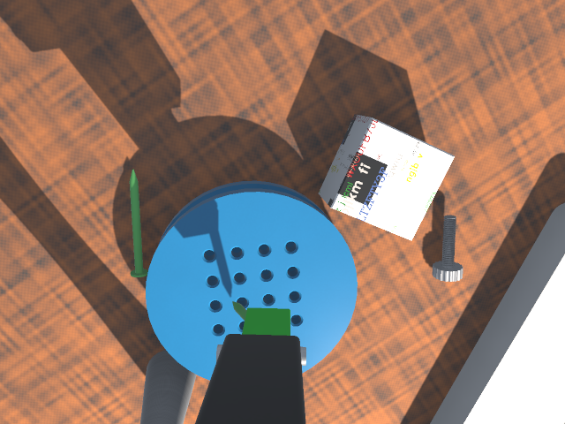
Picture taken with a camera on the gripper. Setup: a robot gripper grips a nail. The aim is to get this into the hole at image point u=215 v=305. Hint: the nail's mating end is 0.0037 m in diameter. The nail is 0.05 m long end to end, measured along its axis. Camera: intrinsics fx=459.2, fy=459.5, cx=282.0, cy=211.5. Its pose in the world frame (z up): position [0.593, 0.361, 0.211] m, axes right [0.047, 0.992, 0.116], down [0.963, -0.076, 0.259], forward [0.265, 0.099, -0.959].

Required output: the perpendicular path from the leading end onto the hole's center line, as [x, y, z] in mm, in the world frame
[1.9, -7.8, 0.0]
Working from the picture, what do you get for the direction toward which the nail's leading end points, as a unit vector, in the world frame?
[-0.03, -0.37, -0.93]
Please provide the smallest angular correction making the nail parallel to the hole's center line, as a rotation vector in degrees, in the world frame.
[22, -2, 0]
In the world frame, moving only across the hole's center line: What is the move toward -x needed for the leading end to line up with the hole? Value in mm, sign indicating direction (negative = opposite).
-1.9
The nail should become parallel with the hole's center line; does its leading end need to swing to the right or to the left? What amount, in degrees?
right, 22 deg
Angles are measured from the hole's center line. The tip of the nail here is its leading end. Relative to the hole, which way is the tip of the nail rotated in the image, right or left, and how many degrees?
Left, 22 degrees
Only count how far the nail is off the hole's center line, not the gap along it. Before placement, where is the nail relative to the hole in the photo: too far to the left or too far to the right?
It's too far to the right.
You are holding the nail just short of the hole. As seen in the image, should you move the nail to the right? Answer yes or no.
No
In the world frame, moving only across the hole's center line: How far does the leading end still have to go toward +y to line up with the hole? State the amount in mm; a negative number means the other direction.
-7.8
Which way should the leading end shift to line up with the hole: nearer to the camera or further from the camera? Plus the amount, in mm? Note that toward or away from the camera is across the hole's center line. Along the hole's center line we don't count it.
further, 2.6 mm
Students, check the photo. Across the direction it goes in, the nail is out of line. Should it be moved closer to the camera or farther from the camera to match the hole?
Farther
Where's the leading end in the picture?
x=232, y=301
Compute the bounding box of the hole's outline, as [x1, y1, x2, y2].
[209, 301, 220, 310]
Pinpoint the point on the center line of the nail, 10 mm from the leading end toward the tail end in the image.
x=241, y=311
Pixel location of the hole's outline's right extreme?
x=220, y=305
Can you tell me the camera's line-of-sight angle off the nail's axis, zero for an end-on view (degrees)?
34 deg
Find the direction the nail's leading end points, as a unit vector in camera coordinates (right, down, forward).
[-0.48, -0.24, 0.85]
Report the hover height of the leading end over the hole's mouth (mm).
1.6 mm
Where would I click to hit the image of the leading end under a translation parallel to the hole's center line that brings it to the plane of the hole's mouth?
x=232, y=300
